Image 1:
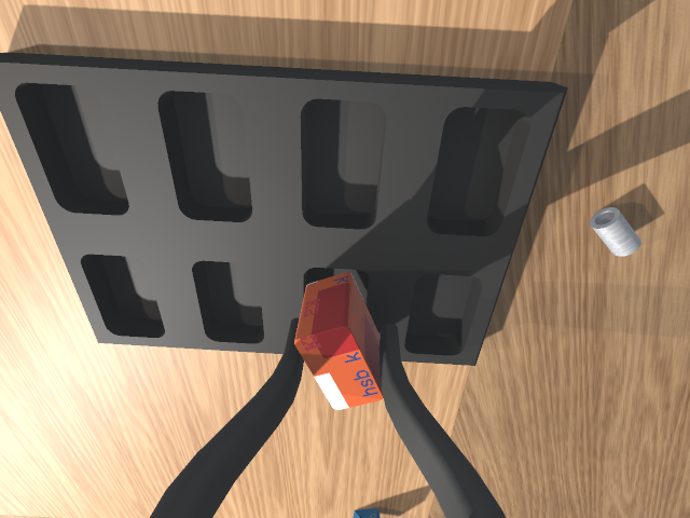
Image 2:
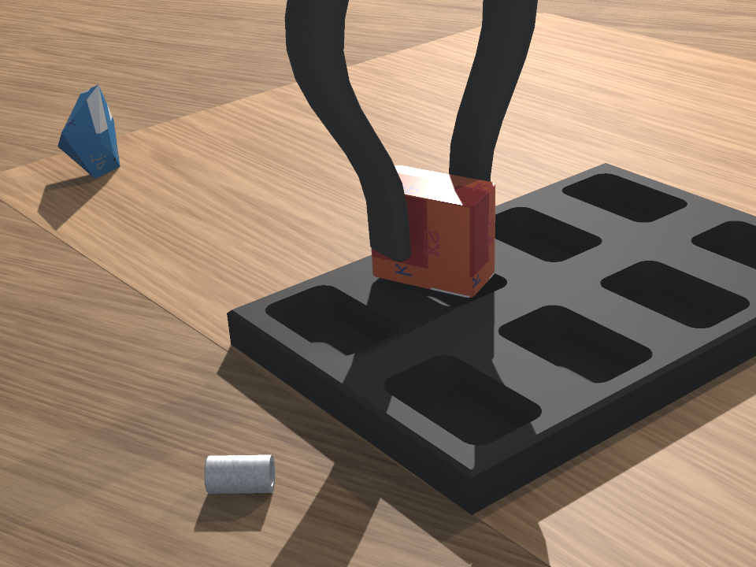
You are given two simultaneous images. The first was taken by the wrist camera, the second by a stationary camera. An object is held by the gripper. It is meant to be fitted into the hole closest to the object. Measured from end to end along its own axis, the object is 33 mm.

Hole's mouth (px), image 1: (335, 311)
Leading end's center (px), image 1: (344, 312)
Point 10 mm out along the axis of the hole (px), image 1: (334, 327)
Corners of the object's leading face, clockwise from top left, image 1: (304, 284), (350, 270), (381, 338), (338, 349)
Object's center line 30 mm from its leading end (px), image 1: (341, 365)
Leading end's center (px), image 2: (433, 274)
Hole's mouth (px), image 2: (439, 273)
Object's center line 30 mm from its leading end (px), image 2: (431, 193)
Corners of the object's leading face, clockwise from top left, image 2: (370, 276), (397, 250), (496, 272), (471, 299)
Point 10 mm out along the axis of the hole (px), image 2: (438, 247)
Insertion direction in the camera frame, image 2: [0.06, 0.88, 0.46]
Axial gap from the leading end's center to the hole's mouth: 1.7 mm
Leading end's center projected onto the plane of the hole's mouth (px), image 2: (433, 278)
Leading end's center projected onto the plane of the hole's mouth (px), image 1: (344, 309)

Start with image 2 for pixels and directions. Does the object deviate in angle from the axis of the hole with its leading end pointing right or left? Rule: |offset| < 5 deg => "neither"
neither

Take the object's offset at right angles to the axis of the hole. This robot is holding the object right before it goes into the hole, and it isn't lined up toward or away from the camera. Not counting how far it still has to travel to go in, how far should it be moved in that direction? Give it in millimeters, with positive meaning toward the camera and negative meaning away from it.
-3.4 mm

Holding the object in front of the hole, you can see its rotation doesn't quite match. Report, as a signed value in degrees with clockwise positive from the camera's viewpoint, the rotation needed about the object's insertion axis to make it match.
+24 degrees

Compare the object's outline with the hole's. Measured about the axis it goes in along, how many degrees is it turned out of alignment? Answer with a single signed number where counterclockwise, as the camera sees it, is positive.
+24 degrees

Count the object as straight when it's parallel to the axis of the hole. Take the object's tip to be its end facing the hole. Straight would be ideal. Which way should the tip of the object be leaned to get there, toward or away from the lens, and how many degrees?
Toward the lens, 2°

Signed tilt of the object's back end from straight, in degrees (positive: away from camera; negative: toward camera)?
-2°

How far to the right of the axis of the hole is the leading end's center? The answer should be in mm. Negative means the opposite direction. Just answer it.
-2.2

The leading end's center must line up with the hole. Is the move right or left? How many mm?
Right, 2.2 mm

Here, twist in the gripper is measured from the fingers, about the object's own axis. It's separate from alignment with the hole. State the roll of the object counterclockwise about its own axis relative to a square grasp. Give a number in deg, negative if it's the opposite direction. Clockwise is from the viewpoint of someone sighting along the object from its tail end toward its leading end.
+24

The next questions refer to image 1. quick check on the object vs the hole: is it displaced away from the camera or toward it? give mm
toward the camera, 1.3 mm
